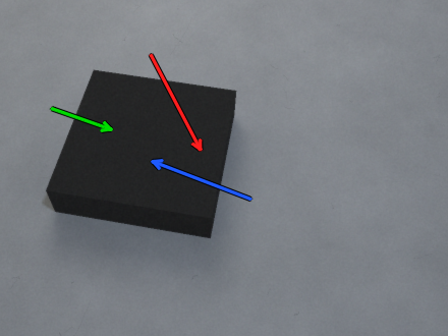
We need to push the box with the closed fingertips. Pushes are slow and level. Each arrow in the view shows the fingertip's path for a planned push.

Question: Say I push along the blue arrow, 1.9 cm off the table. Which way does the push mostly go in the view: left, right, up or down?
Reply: left

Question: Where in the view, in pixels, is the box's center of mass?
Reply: (148, 149)

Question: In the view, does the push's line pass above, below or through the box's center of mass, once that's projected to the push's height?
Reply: Below it

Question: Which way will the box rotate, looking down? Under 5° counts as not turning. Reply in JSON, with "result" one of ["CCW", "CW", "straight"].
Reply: {"result": "CW"}
